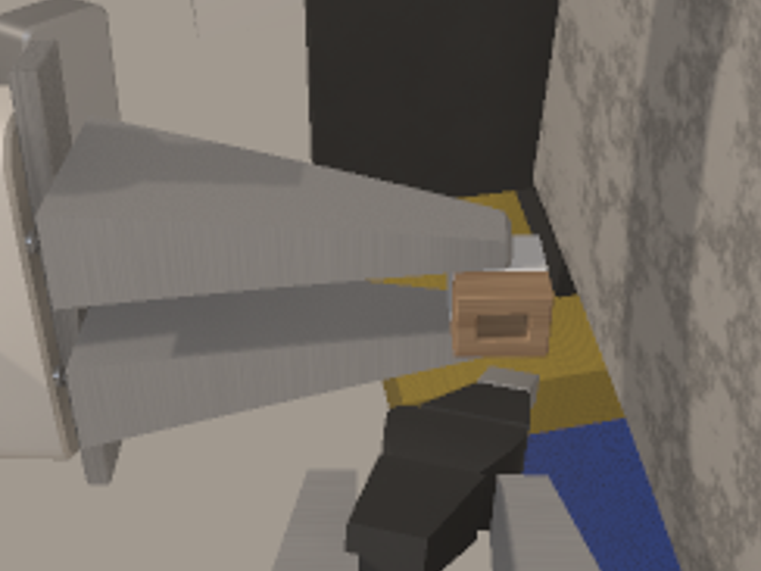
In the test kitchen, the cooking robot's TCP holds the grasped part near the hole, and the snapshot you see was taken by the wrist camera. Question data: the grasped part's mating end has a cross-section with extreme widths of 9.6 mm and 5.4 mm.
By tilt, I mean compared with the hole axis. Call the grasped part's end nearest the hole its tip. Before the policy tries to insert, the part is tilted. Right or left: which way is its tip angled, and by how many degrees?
Right, 12.2 degrees
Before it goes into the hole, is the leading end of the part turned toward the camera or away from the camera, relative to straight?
away
